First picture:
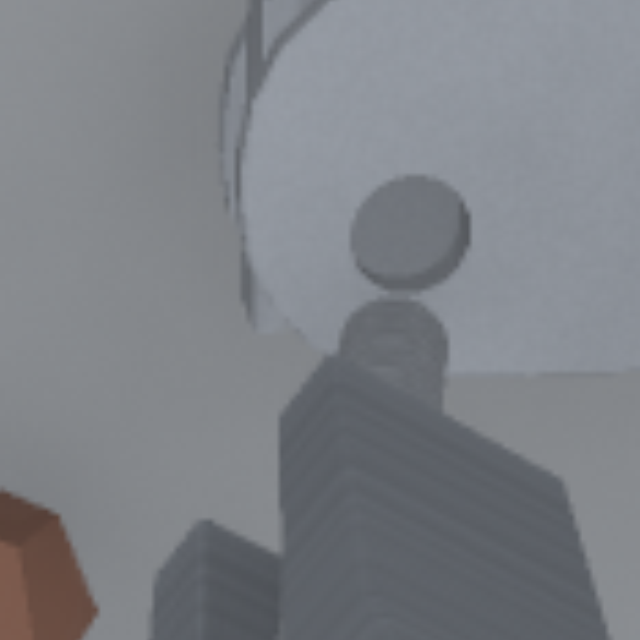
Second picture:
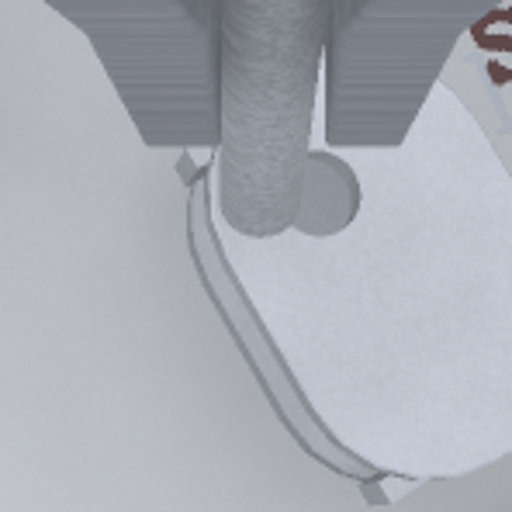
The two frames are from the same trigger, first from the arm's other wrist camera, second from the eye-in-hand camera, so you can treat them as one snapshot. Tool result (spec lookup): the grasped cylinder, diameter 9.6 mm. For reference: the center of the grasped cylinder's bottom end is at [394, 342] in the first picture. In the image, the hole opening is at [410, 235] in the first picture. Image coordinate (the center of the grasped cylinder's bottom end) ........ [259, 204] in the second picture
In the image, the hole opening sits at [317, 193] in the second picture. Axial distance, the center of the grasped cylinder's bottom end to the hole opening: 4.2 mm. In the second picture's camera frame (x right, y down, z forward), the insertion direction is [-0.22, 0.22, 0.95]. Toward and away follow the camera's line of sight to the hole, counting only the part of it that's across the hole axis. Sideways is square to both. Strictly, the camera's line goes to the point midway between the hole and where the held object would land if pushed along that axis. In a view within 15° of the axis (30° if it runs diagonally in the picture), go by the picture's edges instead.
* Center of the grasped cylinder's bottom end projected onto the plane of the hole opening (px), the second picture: [252, 212]
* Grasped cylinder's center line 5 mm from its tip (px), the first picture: [390, 365]
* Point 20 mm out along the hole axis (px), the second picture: [363, 149]
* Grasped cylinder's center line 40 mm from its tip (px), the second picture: [272, 26]
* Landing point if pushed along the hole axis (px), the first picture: [386, 325]
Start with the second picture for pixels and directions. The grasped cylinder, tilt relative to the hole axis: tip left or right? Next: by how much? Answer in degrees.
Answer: Right, 10°
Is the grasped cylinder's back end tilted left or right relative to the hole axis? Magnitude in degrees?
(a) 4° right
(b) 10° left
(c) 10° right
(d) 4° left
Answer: b
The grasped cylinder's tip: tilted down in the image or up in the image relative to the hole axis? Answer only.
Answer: Down
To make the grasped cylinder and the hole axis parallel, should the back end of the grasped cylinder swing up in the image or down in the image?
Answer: Down
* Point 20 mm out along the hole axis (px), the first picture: [459, 314]
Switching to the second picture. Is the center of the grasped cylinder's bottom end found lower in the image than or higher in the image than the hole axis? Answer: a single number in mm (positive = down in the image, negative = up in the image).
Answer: 2.8
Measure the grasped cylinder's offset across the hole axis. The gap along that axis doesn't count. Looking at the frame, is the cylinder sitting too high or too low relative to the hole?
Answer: Too low
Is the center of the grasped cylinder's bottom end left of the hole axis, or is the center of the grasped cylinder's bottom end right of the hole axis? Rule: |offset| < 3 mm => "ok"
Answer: Left
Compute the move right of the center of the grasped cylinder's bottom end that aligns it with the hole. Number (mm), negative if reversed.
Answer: 8.1
